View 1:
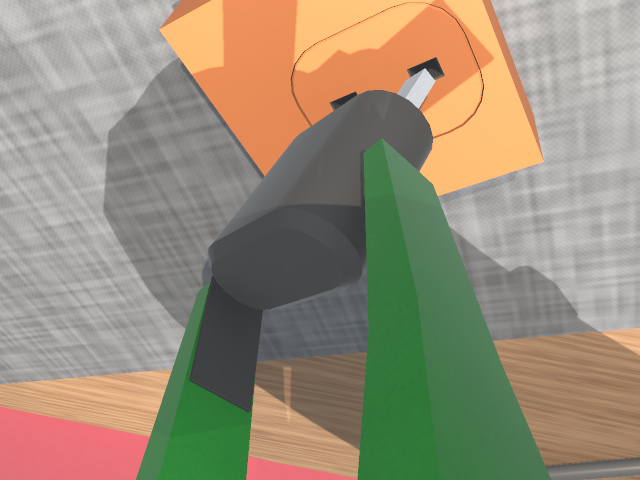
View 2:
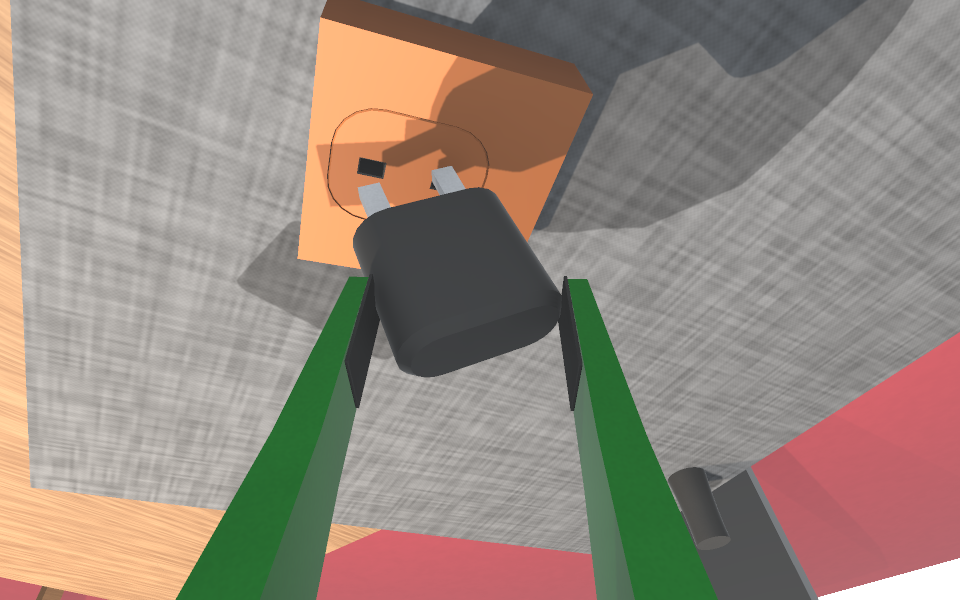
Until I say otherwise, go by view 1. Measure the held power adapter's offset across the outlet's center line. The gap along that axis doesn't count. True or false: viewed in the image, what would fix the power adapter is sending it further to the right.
False
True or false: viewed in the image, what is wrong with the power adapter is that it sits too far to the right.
True
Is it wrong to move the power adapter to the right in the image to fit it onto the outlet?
Yes
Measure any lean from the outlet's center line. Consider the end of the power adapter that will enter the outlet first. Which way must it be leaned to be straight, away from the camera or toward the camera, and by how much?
Away from the camera, 7°
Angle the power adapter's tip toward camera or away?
away
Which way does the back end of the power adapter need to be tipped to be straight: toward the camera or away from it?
The back end needs to be tipped toward the camera.
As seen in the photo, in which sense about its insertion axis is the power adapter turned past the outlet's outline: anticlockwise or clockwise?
anticlockwise
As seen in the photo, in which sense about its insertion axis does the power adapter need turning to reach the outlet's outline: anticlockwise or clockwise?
clockwise
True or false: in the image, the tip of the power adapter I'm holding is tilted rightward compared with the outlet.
True
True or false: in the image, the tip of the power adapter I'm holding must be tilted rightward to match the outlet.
False
